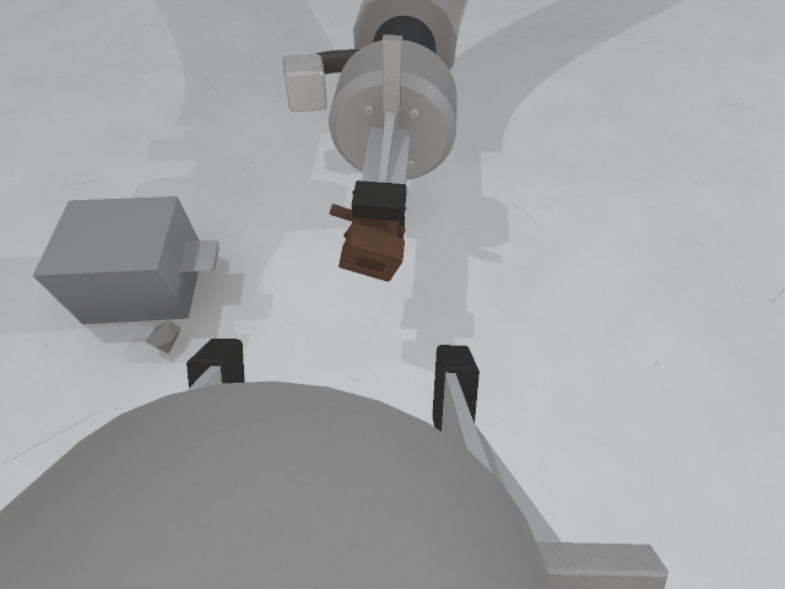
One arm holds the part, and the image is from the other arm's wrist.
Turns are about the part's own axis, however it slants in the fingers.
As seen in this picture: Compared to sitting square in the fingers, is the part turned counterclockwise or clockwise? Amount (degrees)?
19.5 degrees clockwise
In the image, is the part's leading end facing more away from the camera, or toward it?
toward
